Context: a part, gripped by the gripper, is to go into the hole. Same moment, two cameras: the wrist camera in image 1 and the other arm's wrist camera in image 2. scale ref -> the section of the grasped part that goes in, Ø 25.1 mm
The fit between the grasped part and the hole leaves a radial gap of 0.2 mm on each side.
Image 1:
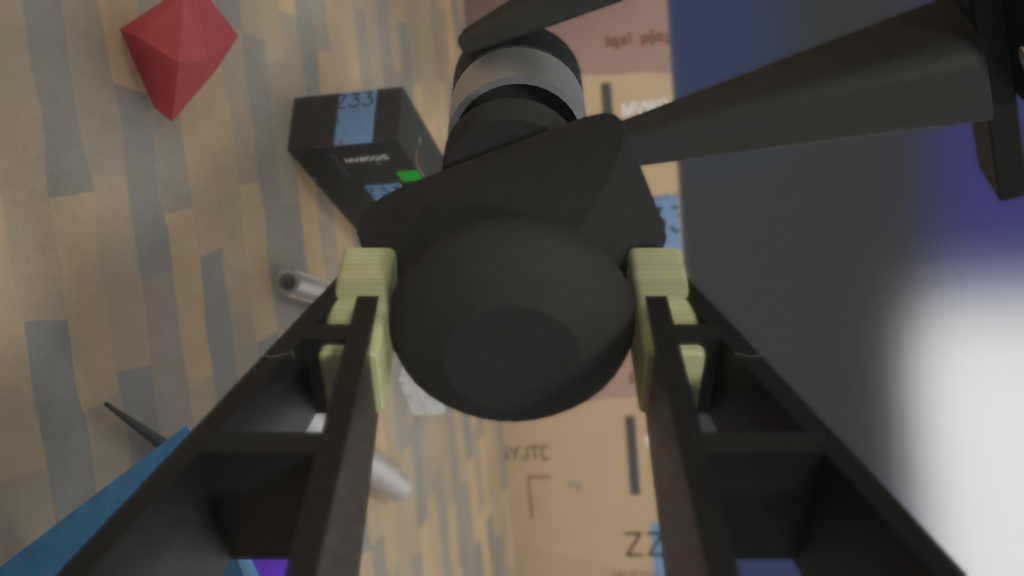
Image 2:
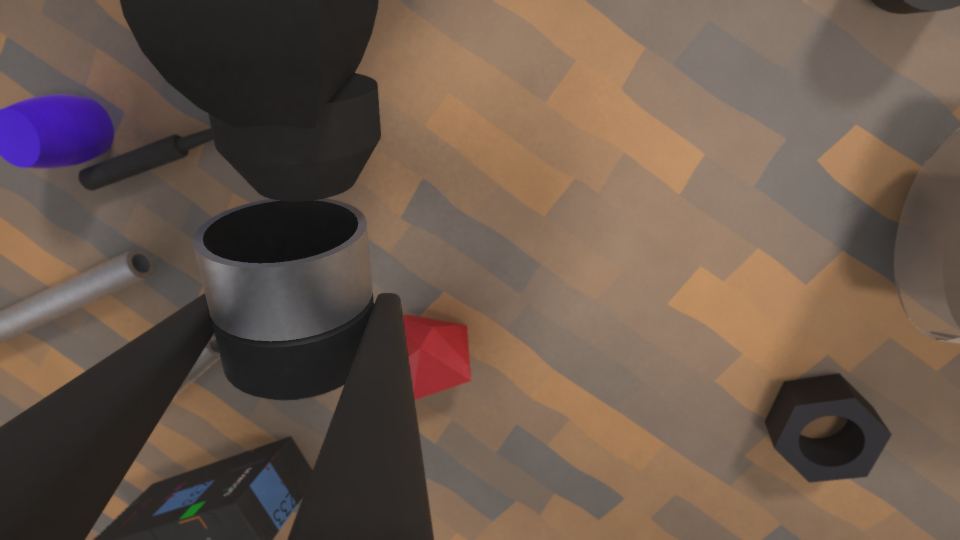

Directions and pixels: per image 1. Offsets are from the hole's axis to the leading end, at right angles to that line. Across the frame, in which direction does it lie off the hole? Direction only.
left

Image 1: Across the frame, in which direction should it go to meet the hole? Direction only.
right

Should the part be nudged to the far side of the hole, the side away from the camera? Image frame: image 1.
Yes

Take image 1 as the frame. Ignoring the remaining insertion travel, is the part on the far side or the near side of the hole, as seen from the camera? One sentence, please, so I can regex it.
It is on the near side.
